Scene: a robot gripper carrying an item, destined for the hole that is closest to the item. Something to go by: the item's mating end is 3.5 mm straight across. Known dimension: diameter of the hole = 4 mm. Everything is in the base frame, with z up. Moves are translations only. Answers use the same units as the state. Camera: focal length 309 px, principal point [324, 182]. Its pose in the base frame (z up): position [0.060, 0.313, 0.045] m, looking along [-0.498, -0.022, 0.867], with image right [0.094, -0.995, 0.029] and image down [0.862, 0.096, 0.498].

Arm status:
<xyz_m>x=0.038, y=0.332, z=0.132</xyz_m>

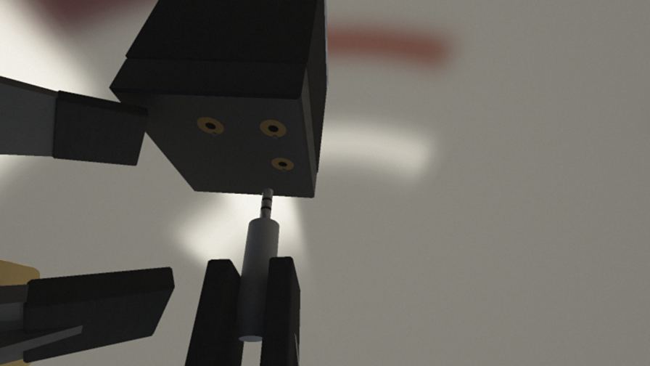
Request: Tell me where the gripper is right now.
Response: x=0.038, y=0.332, z=0.132
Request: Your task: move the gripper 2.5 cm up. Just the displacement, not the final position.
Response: x=0.000, y=0.000, z=0.025
